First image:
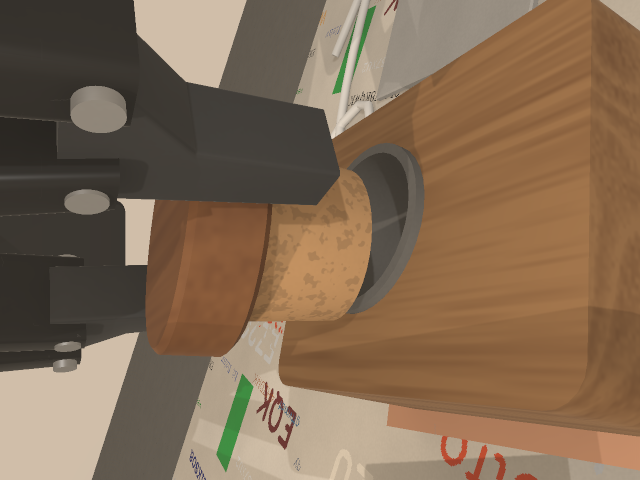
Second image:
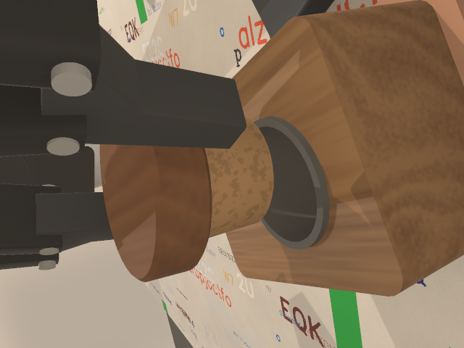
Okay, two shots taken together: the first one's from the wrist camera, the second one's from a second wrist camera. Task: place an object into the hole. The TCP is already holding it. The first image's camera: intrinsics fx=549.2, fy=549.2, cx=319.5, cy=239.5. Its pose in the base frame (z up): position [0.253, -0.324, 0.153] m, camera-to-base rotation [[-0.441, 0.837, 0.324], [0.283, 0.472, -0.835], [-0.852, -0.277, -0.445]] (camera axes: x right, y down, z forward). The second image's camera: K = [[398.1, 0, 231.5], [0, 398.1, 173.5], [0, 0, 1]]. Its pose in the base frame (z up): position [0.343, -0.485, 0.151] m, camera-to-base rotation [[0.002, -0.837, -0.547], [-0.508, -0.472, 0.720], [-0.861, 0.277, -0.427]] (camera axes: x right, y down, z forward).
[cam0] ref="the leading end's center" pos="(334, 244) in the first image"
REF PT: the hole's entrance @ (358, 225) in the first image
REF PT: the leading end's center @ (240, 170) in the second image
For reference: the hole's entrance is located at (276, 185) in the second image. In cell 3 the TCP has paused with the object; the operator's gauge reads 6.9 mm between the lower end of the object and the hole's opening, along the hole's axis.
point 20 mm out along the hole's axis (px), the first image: (271, 195)
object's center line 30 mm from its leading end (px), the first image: (173, 223)
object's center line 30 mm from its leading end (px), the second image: (128, 185)
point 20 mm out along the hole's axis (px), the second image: (209, 208)
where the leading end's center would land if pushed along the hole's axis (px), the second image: (262, 163)
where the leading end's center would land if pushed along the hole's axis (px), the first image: (364, 254)
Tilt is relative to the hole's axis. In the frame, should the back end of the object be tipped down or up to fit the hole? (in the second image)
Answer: down
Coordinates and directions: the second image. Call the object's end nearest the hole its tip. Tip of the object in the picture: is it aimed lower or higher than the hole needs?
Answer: lower
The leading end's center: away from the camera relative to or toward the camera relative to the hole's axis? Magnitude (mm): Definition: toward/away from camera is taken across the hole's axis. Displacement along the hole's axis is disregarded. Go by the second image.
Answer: away, 3.5 mm
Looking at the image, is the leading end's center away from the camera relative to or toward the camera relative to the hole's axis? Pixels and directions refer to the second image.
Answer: away
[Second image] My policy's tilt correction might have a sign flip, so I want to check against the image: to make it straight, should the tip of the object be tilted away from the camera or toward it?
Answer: The tip should be tilted toward the camera.
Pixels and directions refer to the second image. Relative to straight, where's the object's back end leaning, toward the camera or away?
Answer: It's leaning toward the camera.
